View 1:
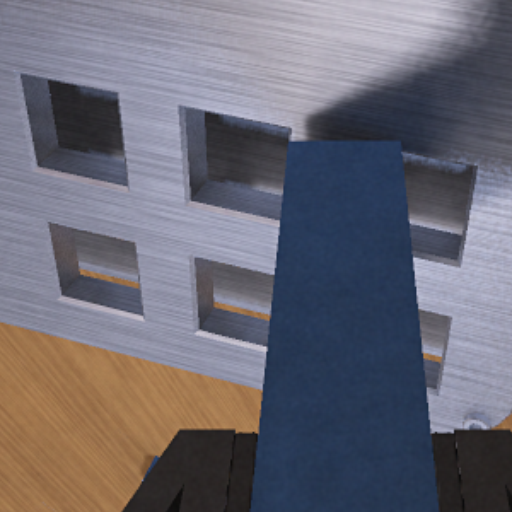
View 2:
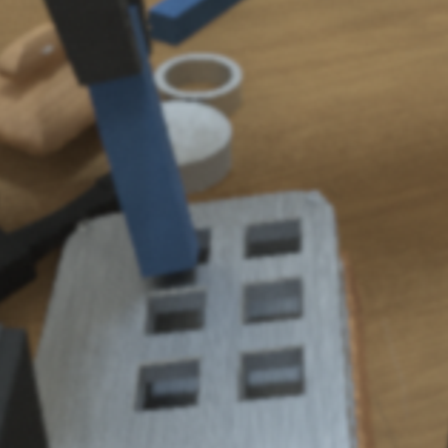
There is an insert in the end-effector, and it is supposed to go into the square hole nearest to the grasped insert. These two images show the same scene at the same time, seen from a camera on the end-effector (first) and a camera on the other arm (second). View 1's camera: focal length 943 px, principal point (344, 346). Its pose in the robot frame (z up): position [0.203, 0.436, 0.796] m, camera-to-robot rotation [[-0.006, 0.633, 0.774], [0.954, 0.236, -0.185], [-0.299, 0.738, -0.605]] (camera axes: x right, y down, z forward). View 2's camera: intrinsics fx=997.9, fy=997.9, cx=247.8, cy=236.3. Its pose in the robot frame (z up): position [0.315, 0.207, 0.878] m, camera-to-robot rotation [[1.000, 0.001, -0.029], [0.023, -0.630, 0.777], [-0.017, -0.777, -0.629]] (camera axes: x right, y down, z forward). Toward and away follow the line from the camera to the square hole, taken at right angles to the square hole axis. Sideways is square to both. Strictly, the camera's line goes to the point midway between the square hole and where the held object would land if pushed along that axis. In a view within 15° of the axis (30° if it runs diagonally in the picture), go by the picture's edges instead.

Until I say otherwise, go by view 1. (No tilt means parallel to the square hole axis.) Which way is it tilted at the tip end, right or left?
left

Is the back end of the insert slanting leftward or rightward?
It slants rightward.

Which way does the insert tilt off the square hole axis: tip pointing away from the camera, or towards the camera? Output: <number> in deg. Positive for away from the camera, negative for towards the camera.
9

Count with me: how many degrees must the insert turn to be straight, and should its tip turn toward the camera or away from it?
9 degrees, toward the camera.

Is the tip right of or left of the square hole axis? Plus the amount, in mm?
left, 8.6 mm

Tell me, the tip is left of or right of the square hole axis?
left

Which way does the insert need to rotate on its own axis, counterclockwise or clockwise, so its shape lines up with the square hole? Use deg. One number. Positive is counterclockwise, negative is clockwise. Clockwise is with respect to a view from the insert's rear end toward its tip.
-4
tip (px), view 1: (344, 190)
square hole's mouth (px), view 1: (409, 206)
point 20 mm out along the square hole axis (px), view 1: (368, 294)
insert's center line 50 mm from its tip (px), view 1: (344, 464)
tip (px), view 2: (171, 262)
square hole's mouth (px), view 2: (182, 248)
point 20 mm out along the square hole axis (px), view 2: (165, 190)
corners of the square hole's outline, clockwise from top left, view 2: (158, 234), (210, 228), (207, 262), (153, 269)
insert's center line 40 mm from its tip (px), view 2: (131, 119)
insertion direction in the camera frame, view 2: [0.18, 0.77, 0.62]
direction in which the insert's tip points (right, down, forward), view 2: [0.22, 0.91, 0.36]
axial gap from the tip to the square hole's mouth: 2.6 mm
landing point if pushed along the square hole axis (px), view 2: (173, 269)
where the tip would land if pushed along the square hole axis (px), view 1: (350, 181)
